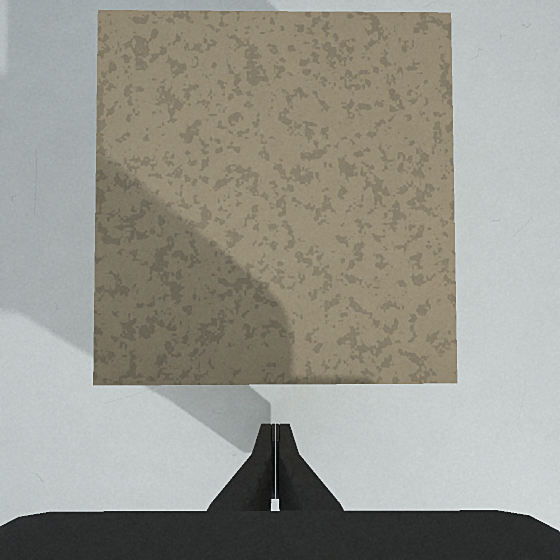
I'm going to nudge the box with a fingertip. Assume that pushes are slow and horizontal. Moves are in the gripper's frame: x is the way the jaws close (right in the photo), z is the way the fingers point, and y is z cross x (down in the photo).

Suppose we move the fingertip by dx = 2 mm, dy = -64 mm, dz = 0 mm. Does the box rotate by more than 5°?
No
